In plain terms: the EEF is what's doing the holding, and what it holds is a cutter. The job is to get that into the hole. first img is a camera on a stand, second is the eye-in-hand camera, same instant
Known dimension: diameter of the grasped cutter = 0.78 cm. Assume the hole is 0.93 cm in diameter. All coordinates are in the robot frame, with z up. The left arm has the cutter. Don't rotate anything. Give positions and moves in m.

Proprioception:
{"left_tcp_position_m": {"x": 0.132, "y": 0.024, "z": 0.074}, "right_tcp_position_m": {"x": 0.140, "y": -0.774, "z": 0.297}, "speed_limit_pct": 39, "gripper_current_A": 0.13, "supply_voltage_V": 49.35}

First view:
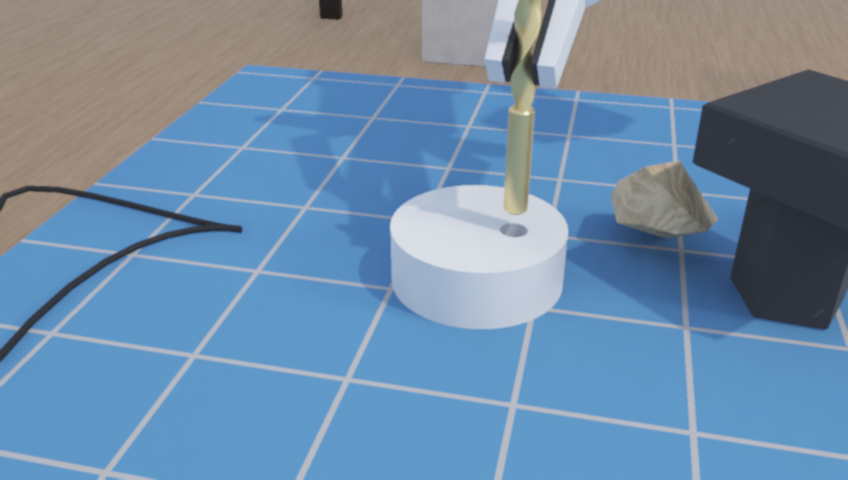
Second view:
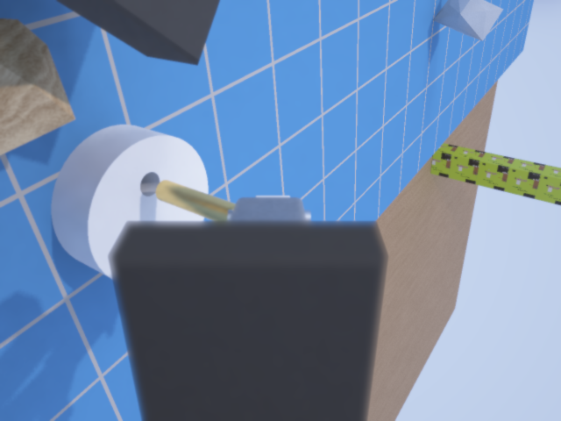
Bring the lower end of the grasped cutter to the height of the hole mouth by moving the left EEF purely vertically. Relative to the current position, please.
{"x": 0.000, "y": 0.000, "z": -0.007}

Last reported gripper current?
0.13 A

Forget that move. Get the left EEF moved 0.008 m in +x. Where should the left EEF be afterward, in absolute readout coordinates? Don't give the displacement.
{"x": 0.140, "y": 0.024, "z": 0.074}
